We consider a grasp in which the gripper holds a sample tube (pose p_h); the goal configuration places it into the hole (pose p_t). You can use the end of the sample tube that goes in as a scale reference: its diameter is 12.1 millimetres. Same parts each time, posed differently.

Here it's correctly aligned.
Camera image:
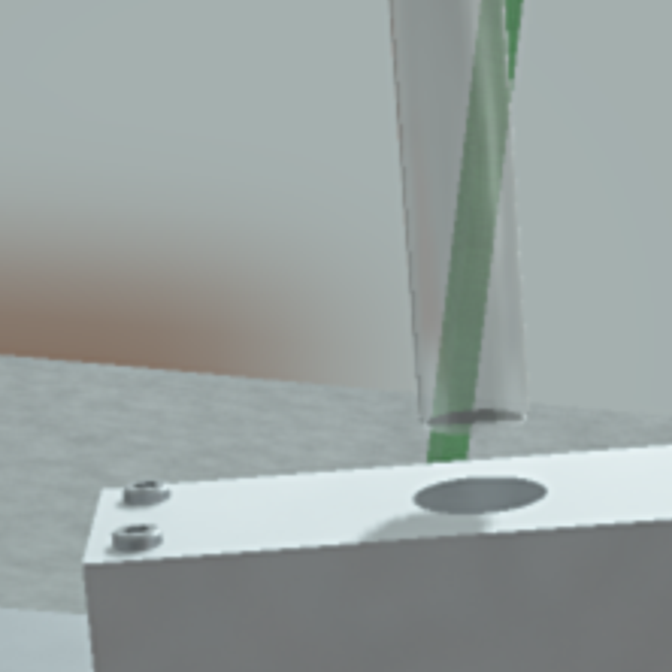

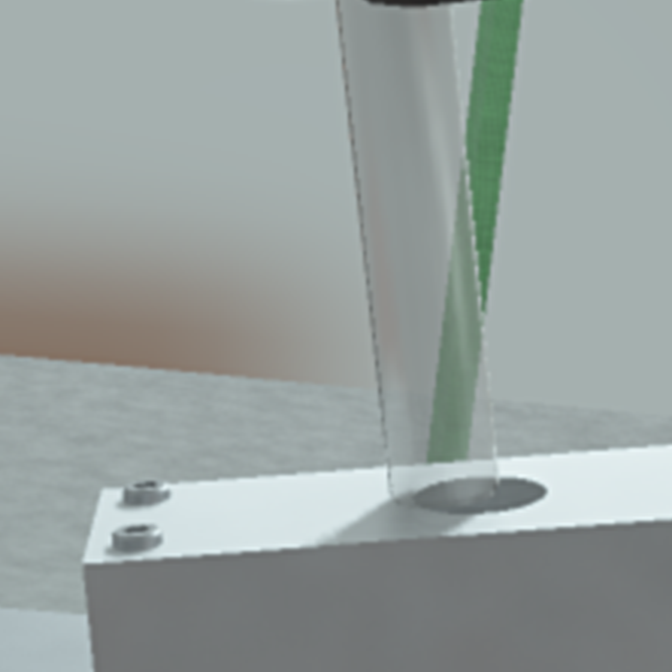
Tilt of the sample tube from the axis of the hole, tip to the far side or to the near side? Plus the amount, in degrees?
0.9° to the near side
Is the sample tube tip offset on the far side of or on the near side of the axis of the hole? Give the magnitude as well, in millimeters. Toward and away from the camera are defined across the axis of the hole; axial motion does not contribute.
0.6 mm to the near side
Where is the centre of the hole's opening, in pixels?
(479, 494)
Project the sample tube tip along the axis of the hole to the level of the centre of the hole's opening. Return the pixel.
(445, 498)
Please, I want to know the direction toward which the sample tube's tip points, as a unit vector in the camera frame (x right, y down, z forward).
[0.11, 0.97, 0.19]

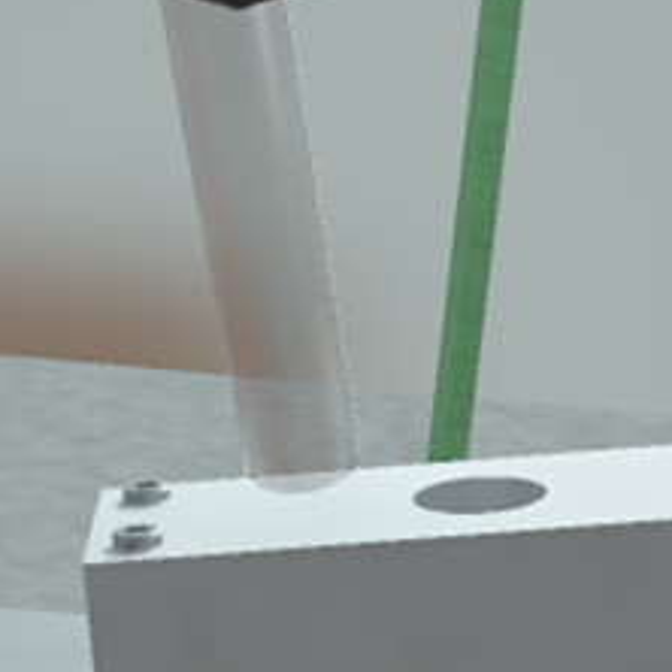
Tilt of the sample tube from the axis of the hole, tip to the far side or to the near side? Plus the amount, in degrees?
10.9° to the far side
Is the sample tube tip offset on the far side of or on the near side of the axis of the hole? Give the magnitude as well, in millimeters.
11.3 mm to the near side
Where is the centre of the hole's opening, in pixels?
(479, 494)
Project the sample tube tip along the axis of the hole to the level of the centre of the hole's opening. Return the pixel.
(309, 536)
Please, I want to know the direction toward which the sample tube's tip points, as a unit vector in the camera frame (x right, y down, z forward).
[0.16, 0.91, 0.39]

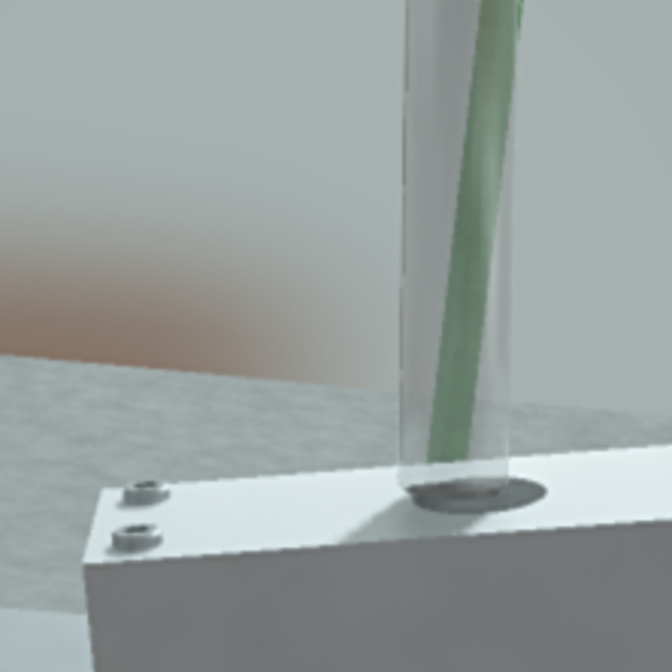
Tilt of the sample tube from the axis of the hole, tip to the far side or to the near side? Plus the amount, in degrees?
6.4° to the near side
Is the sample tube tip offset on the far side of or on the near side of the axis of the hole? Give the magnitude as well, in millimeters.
0.8 mm to the near side
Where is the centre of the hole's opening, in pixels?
(479, 494)
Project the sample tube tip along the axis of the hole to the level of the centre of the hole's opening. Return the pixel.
(453, 498)
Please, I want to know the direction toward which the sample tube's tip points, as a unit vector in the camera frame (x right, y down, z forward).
[-0.01, 0.99, 0.11]

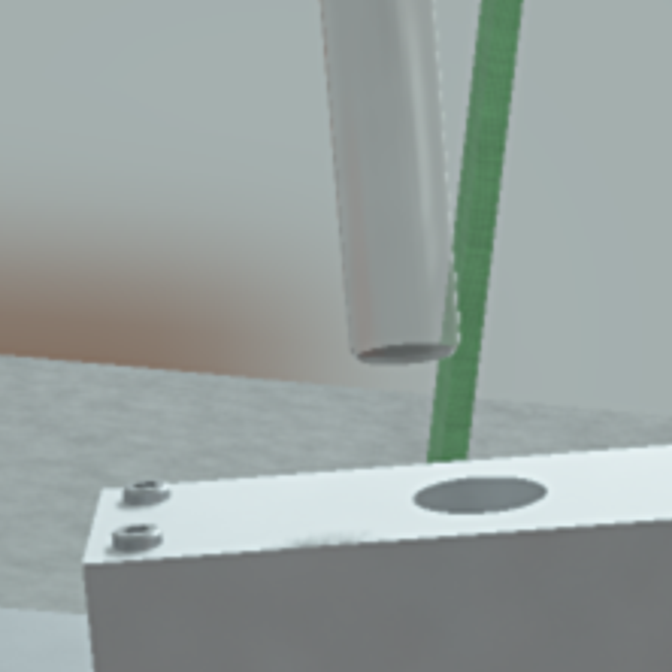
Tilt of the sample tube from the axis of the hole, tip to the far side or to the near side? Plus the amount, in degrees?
0.9° to the near side
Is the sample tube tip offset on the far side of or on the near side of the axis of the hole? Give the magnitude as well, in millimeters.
1.7 mm to the far side
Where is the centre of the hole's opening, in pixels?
(479, 494)
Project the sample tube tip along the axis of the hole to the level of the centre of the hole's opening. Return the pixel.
(415, 494)
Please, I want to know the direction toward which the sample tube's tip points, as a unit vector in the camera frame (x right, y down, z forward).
[0.09, 0.98, 0.20]

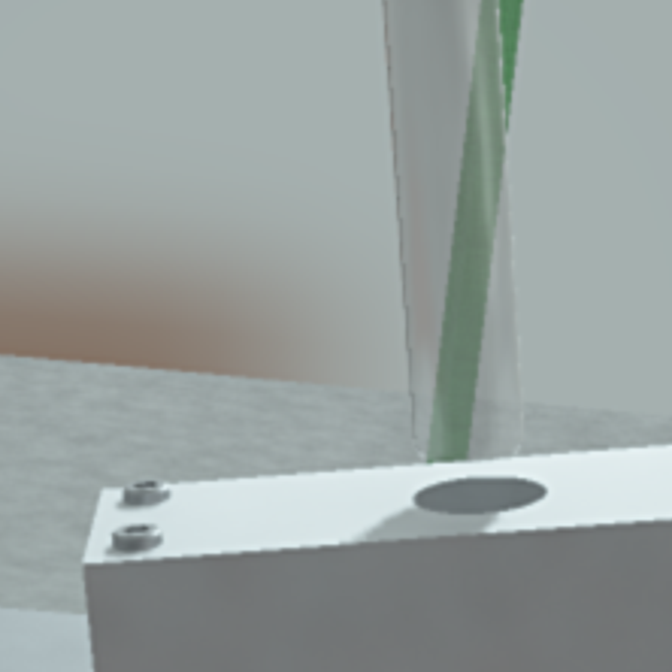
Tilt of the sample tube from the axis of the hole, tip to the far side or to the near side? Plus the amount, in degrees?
0.1° to the far side
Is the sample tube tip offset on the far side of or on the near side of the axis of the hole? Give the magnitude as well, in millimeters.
0.7 mm to the near side
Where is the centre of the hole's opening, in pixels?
(479, 494)
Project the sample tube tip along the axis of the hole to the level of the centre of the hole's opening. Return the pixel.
(472, 496)
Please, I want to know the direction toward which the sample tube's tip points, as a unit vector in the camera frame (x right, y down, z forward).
[0.08, 0.97, 0.22]

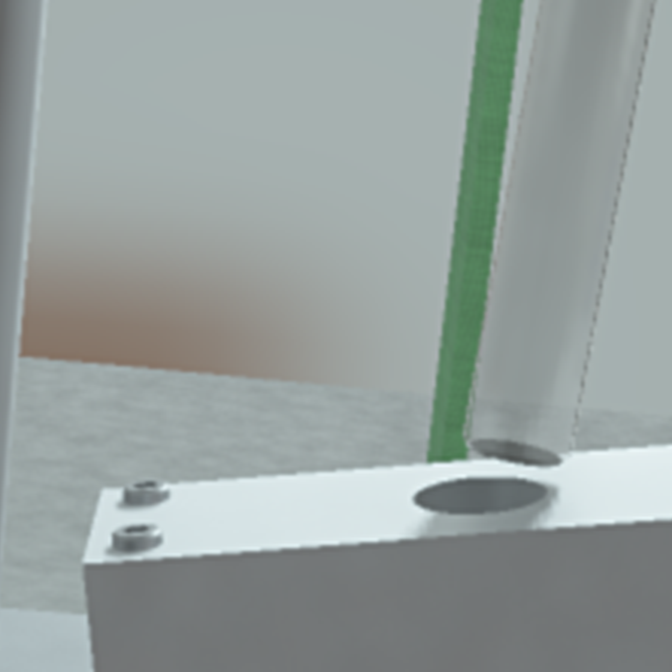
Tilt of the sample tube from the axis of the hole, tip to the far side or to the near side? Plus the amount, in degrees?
2.0° to the near side
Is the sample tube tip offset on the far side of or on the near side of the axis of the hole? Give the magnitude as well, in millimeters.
3.4 mm to the far side
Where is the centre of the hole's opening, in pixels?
(479, 494)
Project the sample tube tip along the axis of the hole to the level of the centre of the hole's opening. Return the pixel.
(517, 483)
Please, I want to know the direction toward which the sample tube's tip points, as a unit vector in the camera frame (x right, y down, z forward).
[-0.16, 0.97, 0.19]

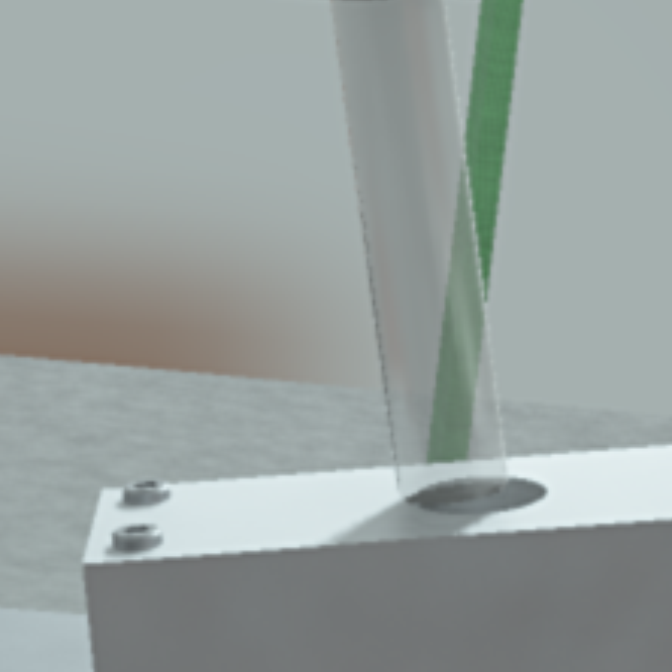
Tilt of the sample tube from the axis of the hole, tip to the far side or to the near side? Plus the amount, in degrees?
5.9° to the near side
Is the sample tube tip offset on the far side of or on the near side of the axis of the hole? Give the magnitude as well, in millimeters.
1.8 mm to the near side
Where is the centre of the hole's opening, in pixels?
(479, 494)
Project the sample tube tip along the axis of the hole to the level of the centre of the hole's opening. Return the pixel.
(454, 501)
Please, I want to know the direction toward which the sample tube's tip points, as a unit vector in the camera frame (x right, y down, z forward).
[0.14, 0.98, 0.11]
